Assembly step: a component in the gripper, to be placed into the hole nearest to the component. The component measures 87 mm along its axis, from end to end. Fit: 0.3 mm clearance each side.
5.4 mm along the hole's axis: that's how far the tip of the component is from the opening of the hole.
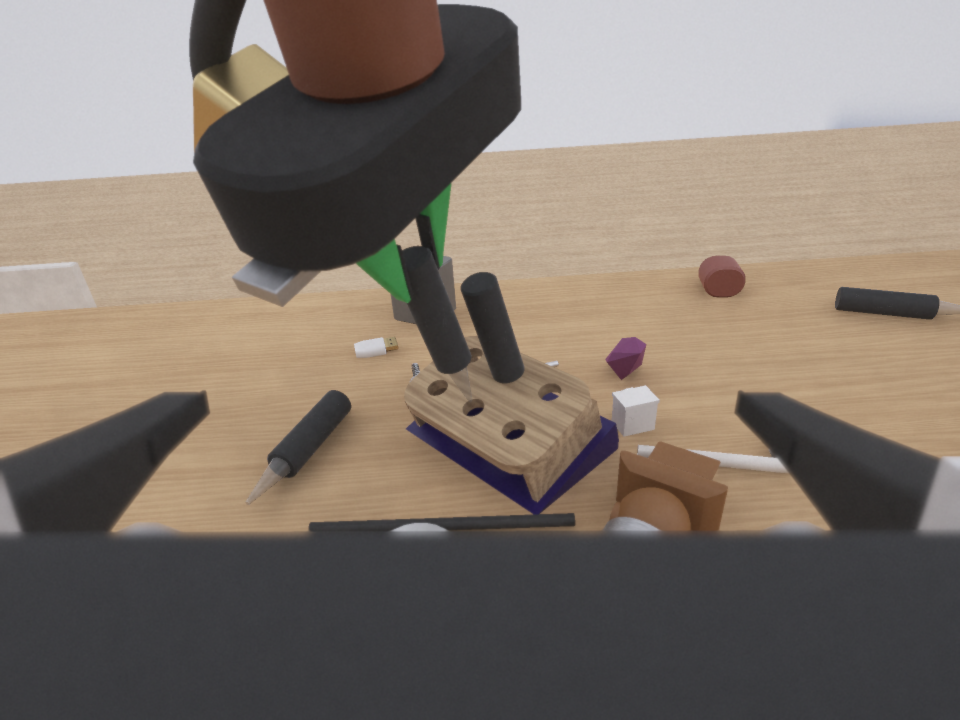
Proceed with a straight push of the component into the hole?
Yes. It's lined up and straight, so guide it straight in.
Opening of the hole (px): (473, 407)
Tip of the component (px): (470, 400)
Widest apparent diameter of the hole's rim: 23 px
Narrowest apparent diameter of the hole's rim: 16 px
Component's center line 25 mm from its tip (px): (455, 365)
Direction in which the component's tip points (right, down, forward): [0.27, 0.70, 0.66]
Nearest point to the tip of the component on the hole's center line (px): (470, 400)
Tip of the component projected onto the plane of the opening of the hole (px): (473, 407)
